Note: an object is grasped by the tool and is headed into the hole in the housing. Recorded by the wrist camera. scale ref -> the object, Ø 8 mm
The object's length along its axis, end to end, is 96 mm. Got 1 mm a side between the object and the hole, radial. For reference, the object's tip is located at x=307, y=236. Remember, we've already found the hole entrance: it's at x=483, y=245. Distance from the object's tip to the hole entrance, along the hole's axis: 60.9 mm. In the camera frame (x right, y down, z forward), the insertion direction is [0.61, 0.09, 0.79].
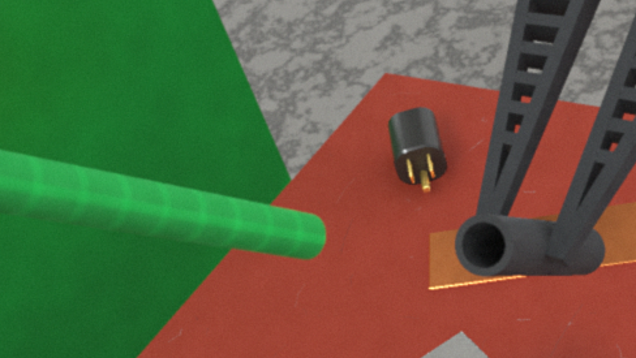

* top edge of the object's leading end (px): x=309, y=213
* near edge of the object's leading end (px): x=325, y=237
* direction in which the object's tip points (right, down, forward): [0.69, 0.17, 0.70]
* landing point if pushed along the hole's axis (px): x=461, y=244

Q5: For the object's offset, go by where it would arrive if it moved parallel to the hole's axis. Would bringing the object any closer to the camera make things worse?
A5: No

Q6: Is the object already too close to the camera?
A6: No

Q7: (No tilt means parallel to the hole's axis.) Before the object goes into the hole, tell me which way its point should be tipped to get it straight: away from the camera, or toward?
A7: Away

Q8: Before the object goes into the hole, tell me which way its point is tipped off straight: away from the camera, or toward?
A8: Toward

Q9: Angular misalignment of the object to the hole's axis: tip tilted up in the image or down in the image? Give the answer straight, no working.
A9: down

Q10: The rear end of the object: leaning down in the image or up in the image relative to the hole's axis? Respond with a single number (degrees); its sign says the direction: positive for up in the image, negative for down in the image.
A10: 5
